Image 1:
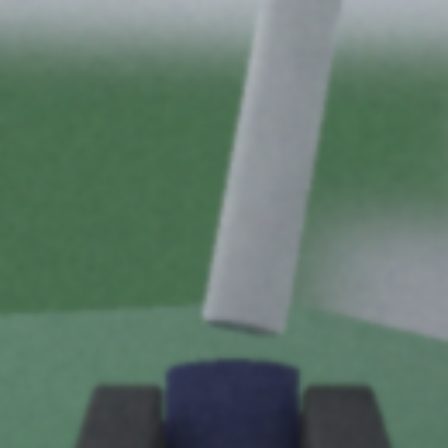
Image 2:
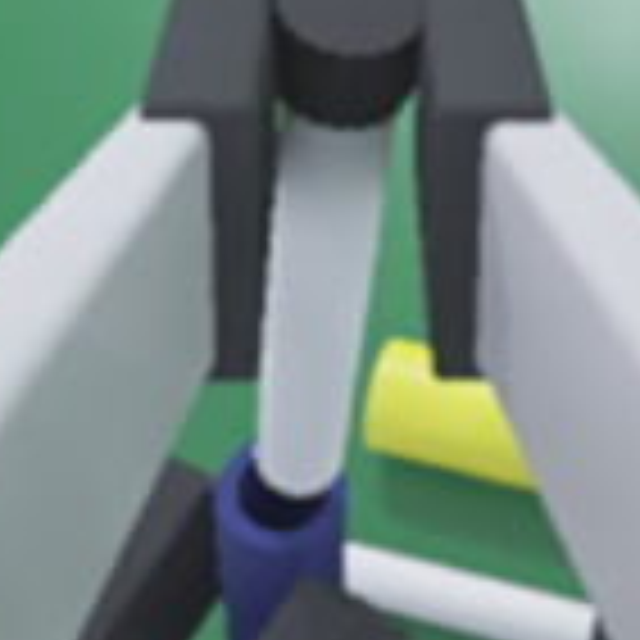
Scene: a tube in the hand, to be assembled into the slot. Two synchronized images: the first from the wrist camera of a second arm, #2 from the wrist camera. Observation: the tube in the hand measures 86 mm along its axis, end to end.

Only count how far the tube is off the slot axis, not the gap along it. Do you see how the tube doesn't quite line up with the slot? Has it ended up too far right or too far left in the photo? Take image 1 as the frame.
It's ended up too far right.

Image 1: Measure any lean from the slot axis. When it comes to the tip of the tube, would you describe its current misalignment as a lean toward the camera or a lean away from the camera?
Away

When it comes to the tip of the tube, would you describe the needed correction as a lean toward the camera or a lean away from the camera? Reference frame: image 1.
Toward

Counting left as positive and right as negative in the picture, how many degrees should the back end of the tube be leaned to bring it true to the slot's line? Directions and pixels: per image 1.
10°

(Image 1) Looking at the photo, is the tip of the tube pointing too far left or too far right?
It's pointing too far left.

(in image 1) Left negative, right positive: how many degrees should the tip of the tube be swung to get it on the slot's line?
10°

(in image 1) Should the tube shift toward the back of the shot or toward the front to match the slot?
Toward the front
